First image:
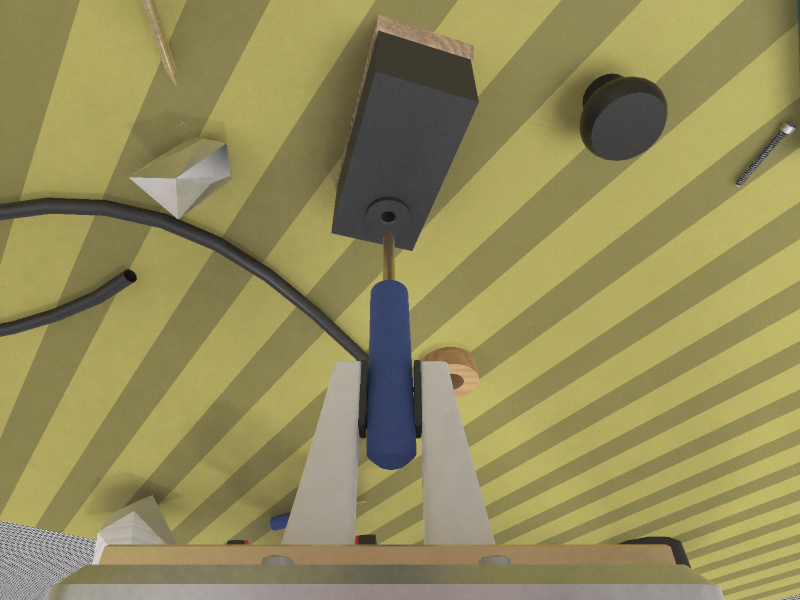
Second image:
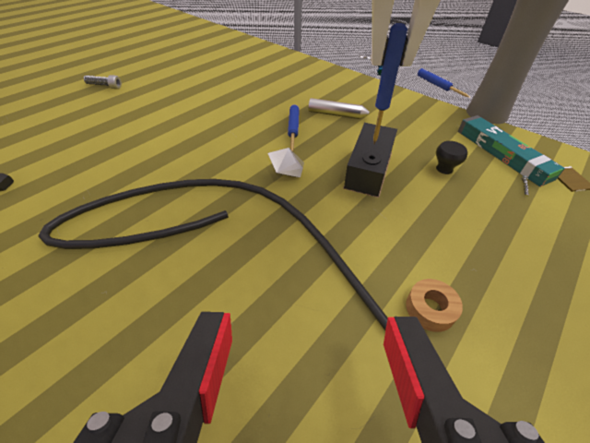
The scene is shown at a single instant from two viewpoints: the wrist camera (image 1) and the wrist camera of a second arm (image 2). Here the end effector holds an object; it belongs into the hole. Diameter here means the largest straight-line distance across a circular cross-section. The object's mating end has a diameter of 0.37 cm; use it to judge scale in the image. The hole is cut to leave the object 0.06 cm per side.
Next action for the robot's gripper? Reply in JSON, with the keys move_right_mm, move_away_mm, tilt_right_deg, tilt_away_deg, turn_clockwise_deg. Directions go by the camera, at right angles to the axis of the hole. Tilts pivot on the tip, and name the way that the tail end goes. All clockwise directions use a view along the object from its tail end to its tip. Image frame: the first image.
{"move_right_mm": -0.1, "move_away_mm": 4.0, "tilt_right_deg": -1, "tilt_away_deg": 7, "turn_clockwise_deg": 0}
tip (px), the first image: x=388, y=229
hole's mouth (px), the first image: x=388, y=217
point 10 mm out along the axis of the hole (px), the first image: x=387, y=237
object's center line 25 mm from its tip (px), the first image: x=389, y=277
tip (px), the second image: x=374, y=144
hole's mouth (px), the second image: x=372, y=157
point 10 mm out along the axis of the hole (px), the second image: x=374, y=147
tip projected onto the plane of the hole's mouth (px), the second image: x=372, y=153
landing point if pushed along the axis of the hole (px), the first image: x=388, y=209
